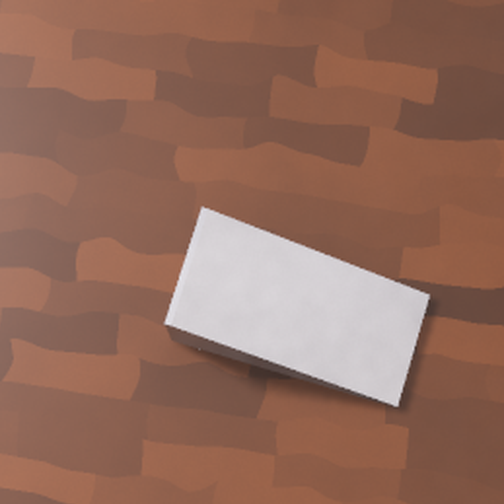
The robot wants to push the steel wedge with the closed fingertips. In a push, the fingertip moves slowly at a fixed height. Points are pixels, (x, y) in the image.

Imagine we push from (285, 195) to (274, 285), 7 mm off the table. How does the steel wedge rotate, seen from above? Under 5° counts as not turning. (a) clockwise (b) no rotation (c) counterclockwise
b
